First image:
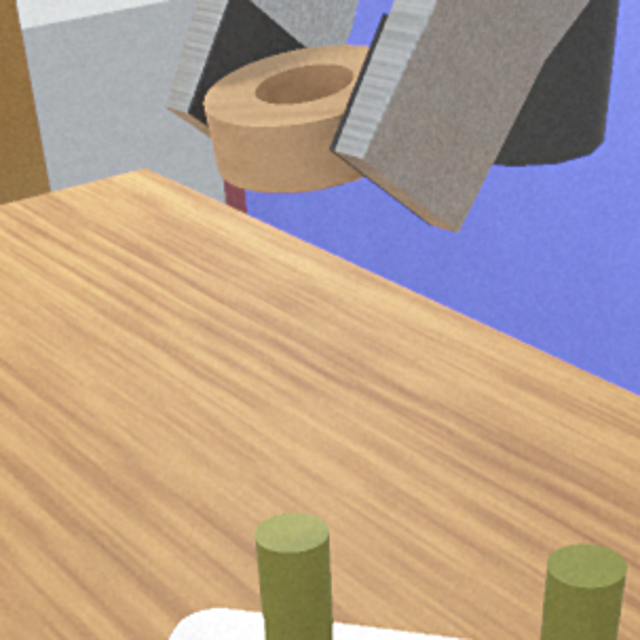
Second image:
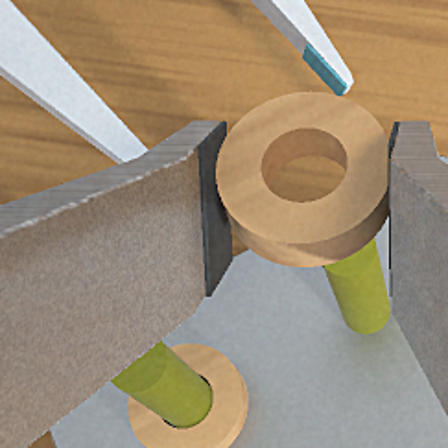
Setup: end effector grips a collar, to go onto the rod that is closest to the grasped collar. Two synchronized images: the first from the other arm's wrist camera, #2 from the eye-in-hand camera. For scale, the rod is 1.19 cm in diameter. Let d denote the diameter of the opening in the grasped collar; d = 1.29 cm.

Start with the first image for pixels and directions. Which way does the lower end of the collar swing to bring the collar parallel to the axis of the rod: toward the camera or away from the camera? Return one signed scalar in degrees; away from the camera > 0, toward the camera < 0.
-5
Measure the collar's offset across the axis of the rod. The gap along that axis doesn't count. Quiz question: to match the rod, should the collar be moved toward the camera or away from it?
Toward it
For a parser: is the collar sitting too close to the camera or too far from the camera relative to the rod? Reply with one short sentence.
It is too far from the camera.
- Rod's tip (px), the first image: (291, 532)
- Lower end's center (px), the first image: (314, 150)
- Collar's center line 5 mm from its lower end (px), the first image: (308, 110)
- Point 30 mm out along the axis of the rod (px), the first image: (279, 351)
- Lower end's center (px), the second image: (310, 191)
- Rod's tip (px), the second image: (347, 248)
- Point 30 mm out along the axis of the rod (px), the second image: (331, 196)
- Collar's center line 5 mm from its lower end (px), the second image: (306, 175)
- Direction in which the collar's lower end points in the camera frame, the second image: [-0.01, 0.54, 0.84]
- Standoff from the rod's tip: 54.9 mm
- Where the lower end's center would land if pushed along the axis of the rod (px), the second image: (344, 288)
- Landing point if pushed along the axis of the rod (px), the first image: (330, 511)
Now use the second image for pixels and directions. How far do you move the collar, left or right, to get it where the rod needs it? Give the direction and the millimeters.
3.1 mm right
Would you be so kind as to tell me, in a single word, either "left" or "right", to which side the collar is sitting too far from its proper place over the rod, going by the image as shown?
left
